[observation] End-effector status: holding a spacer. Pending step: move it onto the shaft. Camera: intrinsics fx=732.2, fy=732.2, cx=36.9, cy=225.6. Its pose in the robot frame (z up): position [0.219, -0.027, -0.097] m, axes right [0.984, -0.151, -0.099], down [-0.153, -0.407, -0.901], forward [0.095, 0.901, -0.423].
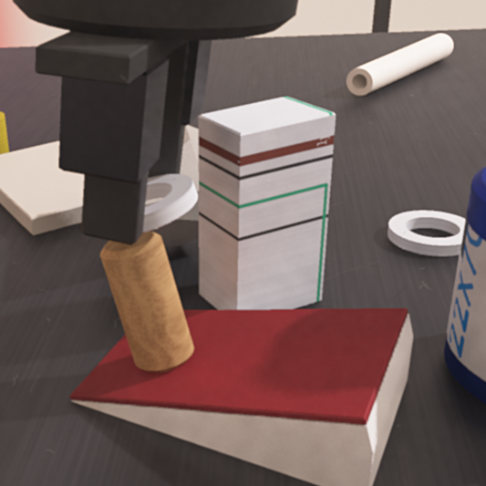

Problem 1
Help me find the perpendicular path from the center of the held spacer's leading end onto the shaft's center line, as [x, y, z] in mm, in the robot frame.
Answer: [-7.2, -2.7, -1.0]
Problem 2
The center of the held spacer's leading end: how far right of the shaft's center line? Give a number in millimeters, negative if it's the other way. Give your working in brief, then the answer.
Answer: Leading end at (145, 212), shaft at (128, 240)
Gap along the axis ≈ 5.3 mm
Pushed straight on, it lands at (150, 229)
Its miss has a component of 24.1 px right
Scale that way ≈ 3.54 px/mm
Offset = 24.1 / 3.54 = 6.8 mm
So: 6.8
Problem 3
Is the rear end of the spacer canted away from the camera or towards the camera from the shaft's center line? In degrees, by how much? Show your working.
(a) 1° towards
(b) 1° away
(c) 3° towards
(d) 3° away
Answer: If it were straight, the spacer would be seen about 73° from end-on
It's seen about 70° from end-on
Its rear end leans 73 - 70 = 3° towards the camera, so its leading end points away from the camera
So: c
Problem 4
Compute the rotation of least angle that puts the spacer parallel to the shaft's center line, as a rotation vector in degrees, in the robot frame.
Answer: [-2, 3, -1]
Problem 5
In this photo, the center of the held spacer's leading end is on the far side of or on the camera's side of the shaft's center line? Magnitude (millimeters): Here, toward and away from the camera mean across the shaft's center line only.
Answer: far side, 3.8 mm
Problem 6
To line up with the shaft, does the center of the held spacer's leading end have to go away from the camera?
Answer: no
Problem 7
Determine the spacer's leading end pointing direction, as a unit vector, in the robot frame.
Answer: [0.25, -0.14, -0.96]
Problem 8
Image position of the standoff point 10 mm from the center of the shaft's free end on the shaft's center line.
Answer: (118, 207)
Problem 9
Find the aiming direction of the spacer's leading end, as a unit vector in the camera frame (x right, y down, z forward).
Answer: [0.36, 0.88, 0.30]
